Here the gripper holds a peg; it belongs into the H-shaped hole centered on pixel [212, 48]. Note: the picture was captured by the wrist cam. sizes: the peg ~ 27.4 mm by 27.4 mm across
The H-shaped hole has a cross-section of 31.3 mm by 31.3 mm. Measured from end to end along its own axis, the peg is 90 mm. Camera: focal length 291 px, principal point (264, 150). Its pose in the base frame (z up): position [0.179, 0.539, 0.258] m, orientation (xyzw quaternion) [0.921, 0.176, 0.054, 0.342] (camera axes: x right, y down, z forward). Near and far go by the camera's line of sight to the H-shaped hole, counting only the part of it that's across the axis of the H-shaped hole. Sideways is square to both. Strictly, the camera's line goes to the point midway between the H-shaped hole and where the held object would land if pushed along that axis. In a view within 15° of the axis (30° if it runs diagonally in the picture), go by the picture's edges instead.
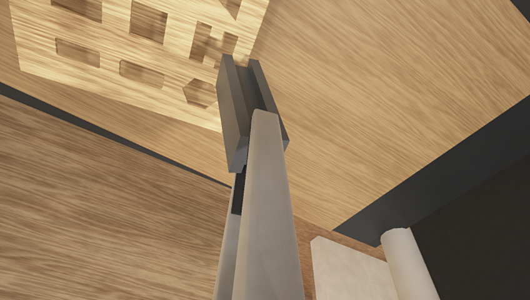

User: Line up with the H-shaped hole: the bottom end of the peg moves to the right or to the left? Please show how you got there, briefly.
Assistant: Tip at (236, 73), H-shaped hole at (212, 48)
Gap along the axis ≈ 12.2 mm
Pushed straight in, it lands at (238, 66)
Its miss has a component of 29.4 px to the right
Scale that way ≈ 1.32 px/mm
Offset = 29.4 / 1.32 = 22.3 mm
=> left

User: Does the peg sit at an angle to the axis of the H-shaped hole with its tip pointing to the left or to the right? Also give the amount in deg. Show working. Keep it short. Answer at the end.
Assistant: Tip at (236, 73)
50 mm back along its center line: (246, 112)
If it were straight, that would be at (229, 108)
The difference has a component of 18.2 px to the right
At about 1.57 px/mm, that's 18.2 / 1.57 = 11.6 mm
Its back end leans asin(11.6 / 50) = 13° that way, so its tip points to the left
=> left, 13°

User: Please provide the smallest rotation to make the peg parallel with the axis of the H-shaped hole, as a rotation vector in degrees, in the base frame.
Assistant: [1, -13, 0]

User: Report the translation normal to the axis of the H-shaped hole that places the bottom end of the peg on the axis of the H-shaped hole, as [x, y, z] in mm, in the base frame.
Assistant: [-22.4, 6.9, 0.0]

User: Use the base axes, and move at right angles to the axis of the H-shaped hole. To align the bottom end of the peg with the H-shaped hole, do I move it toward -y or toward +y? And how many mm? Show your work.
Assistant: Move to the right ≈ -22.4 mm, along [1.00, 0.01, 0.00]
Move away from the viewer ≈ -7.1 mm, along [0.01, -1.00, 0.00]
y: -22.4 × 0.01 + -7.1 × -1.0 = 6.9 mm
=> +y, 6.9 mm

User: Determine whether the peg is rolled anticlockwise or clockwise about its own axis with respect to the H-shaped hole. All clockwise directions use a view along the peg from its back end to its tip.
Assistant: anticlockwise

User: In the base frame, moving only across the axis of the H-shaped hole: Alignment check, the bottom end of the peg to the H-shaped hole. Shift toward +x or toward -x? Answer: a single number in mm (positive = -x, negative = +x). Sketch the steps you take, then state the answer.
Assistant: Move to the right ≈ -22.4 mm, along [1.00, 0.01, 0.00]
Move away from the viewer ≈ -7.1 mm, along [0.01, -1.00, 0.00]
x: -22.4 × 1.0 + -7.1 × 0.01 = -22.5 mm
=> 22.5

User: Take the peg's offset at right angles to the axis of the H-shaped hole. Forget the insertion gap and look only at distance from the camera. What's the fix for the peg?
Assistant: Move it toward the camera.

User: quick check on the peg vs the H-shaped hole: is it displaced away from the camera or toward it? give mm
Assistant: away from the camera, 7.1 mm

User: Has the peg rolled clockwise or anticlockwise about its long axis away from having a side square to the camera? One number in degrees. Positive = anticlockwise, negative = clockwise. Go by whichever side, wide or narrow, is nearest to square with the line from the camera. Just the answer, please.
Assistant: -27

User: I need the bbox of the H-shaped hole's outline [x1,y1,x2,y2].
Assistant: [189, 22, 237, 71]

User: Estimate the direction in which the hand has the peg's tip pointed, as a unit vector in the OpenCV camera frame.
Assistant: [-0.20, -0.69, 0.69]
